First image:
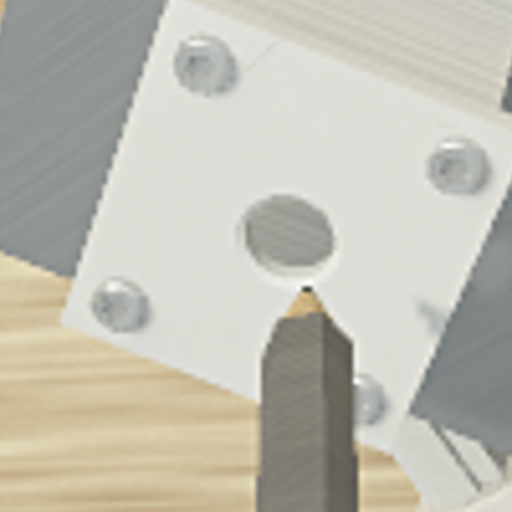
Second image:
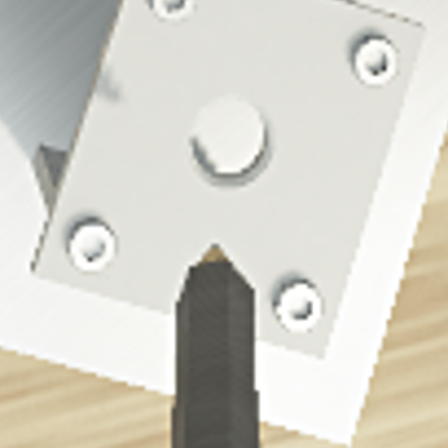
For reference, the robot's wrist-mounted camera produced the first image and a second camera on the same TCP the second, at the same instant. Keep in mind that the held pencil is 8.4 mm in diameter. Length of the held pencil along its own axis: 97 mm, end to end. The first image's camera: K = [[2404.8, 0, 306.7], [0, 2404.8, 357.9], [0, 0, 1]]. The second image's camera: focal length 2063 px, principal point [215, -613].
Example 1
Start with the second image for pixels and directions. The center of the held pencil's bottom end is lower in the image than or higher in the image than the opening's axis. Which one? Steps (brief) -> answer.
Leading end at [215, 247], opening at [231, 142]
Gap along the axis ≈ 19.0 mm
Pushed straight in, it lands at [185, 194]
Its miss has a component of 50.3 px down in the image
Scale that way ≈ 8.42 px/mm
Offset = 50.3 / 8.42 = 6.0 mm
=> lower
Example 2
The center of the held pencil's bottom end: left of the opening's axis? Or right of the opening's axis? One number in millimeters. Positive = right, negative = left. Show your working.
Leading end at [215, 247], opening at [231, 142]
Gap along the axis ≈ 19.0 mm
Pushed straight in, it lands at [185, 194]
Its miss has a component of 45.2 px left
Scale that way ≈ 8.01 px/mm
Offset = 45.2 / 8.01 = 5.6 mm
=> -5.6
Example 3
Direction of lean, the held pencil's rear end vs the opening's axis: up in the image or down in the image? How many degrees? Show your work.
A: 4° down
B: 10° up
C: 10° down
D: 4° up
Leading end at [215, 247]
30 mm back along its center line: [215, 373]
If it were straight, that would be at [272, 349]
The difference has a component of 22.1 px down in the image
At about 10.5 px/mm, that's 22.1 / 10.5 = 2.1 mm
Its rear end leans asin(2.1 / 30) = 4° that way, so its leading end points up in the image
=> A
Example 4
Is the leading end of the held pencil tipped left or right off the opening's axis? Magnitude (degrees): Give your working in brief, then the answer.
Leading end at [215, 247]
30 mm back along its center line: [215, 373]
If it were straight, that would be at [272, 349]
The difference has a component of 55.9 px left
At about 9.92 px/mm, that's 55.9 / 9.92 = 5.6 mm
Its rear end leans asin(5.6 / 30) = 11° that way, so its leading end points right
=> right, 11°
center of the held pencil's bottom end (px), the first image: [307, 289]
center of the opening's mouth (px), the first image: [288, 242]
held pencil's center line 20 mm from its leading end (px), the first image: [307, 390]
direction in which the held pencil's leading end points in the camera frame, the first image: [0.00, -0.47, 0.88]
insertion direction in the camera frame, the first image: [0.19, -0.52, 0.83]
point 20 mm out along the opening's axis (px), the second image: [265, 192]
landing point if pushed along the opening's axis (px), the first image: [342, 196]
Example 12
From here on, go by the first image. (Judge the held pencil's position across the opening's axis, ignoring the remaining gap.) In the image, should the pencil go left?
Yes
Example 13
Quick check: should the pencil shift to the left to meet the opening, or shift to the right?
It should shift to the left.
